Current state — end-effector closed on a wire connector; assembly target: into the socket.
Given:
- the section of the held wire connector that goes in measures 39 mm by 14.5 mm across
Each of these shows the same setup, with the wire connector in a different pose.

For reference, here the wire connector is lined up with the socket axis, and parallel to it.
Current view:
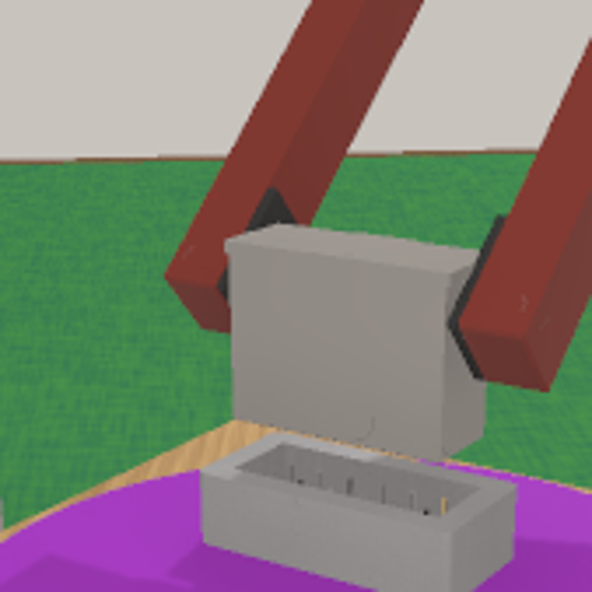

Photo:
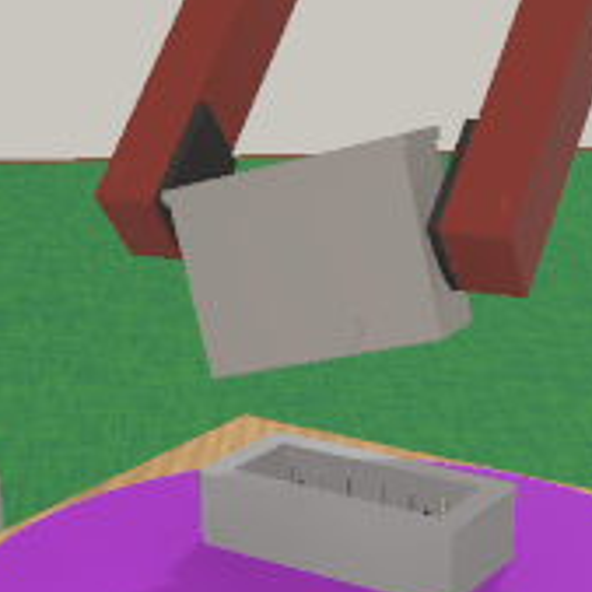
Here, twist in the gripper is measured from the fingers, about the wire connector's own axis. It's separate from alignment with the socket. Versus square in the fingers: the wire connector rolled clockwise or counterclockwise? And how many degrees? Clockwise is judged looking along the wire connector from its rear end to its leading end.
Counterclockwise, 3 deg
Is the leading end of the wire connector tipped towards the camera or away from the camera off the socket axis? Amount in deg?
Towards, 9 deg
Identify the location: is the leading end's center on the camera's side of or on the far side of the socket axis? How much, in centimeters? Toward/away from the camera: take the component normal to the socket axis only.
Camera's side, 0.45 cm

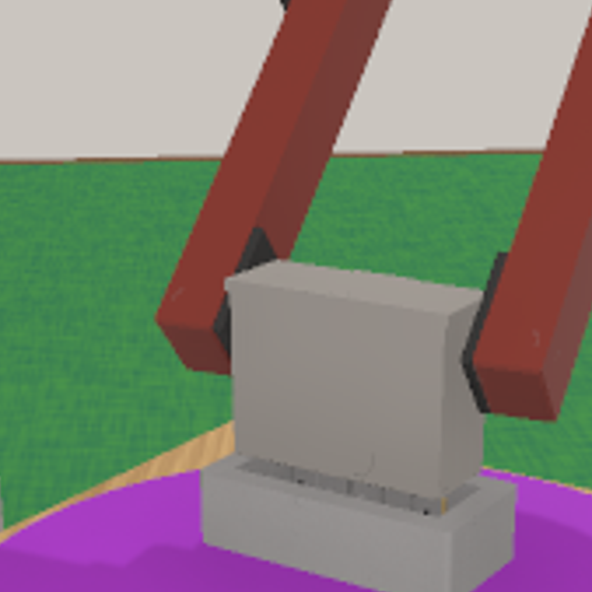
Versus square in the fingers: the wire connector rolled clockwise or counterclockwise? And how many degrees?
Clockwise, 8 deg
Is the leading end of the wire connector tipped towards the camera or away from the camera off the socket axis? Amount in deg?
0 deg
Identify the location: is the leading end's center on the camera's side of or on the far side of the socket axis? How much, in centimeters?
0.00 cm

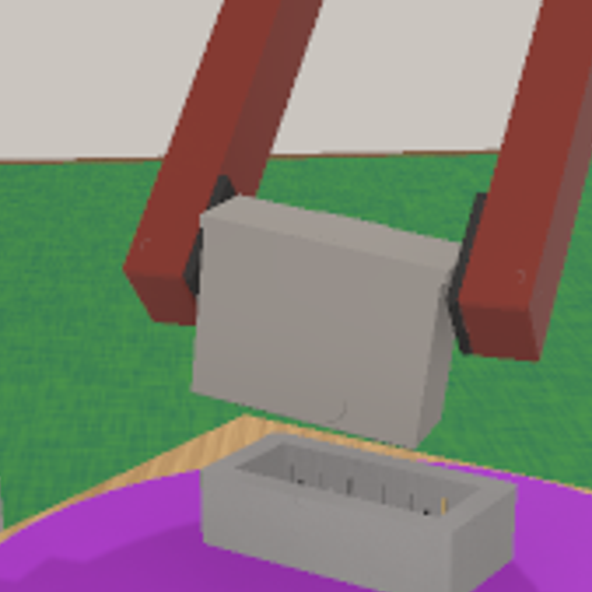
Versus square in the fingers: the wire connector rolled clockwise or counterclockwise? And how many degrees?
0 deg
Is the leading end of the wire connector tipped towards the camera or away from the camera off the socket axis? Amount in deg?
Away, 4 deg
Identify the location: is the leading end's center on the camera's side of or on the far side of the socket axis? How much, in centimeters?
Far side, 0.45 cm

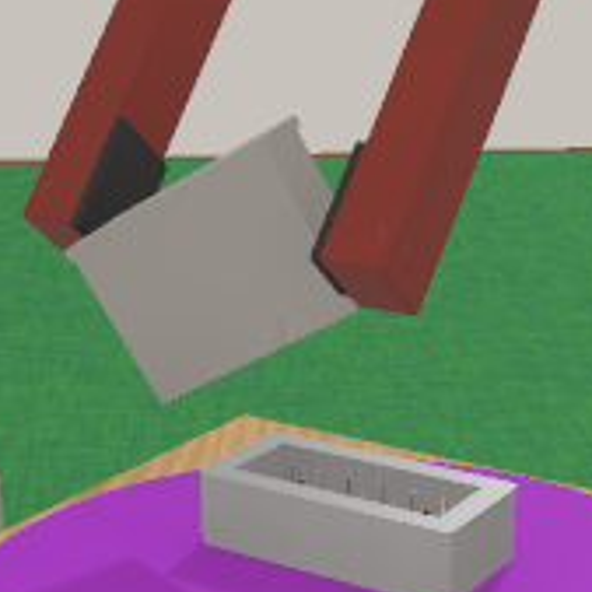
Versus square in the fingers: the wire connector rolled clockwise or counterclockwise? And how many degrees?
Counterclockwise, 18 deg
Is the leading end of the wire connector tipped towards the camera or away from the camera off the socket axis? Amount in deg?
Towards, 5 deg
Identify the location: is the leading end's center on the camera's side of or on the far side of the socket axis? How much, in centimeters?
Far side, 0.90 cm
